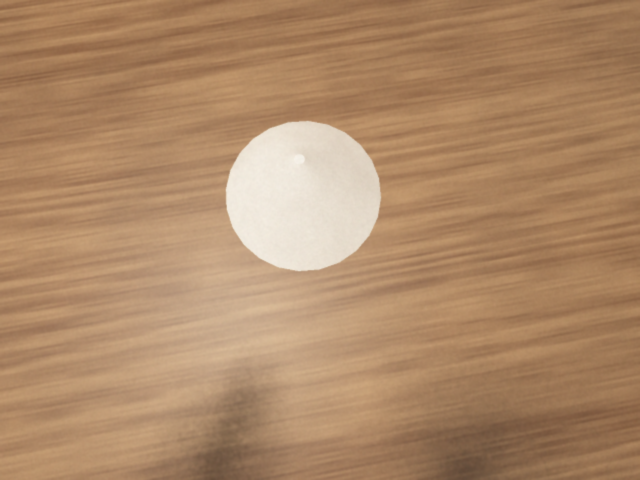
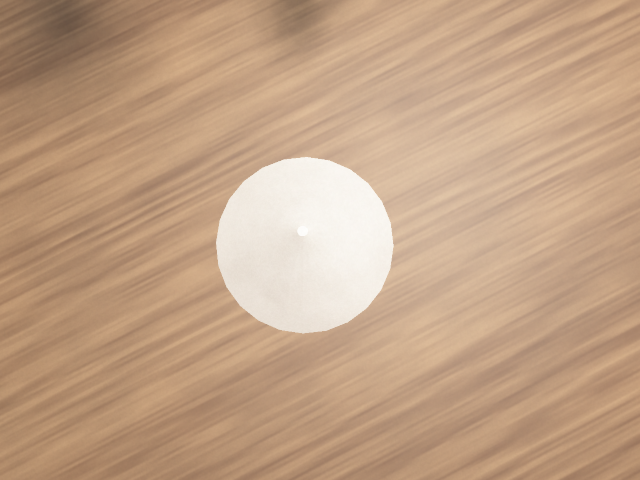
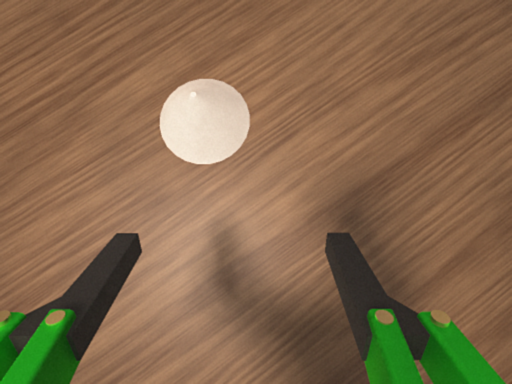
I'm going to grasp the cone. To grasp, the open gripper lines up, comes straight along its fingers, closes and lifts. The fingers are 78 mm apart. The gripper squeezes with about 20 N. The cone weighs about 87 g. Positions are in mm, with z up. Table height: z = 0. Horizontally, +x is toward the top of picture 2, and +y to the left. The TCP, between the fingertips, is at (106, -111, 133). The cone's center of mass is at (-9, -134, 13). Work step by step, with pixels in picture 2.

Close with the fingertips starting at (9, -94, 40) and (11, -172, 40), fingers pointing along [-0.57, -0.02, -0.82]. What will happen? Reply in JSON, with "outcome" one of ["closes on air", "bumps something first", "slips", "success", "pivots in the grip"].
Open fingertips: (210, 193) and (391, 188)
Their height above the table: 40 mm
Way in: clear.
Between the pads: nothing. They close 6 mm short of it.
Answer: {"outcome": "closes on air"}
